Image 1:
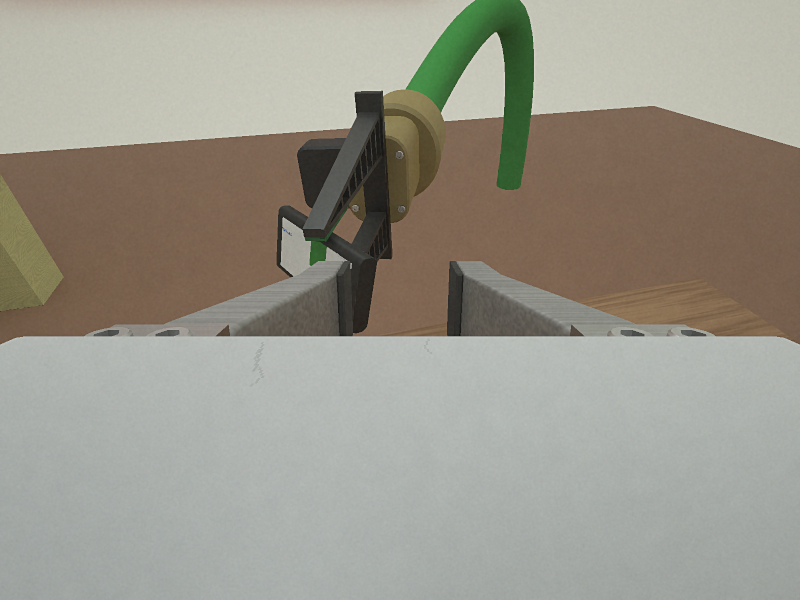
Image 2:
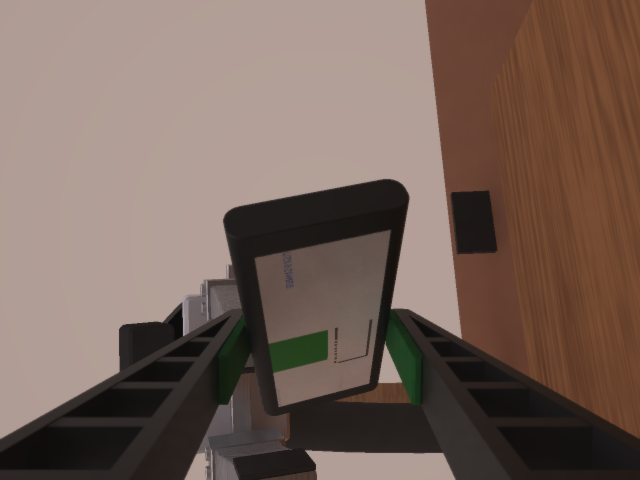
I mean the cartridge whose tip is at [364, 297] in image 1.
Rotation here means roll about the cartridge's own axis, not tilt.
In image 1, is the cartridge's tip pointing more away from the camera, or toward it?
Toward
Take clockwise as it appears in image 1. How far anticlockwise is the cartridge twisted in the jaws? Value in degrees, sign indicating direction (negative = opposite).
-15.1
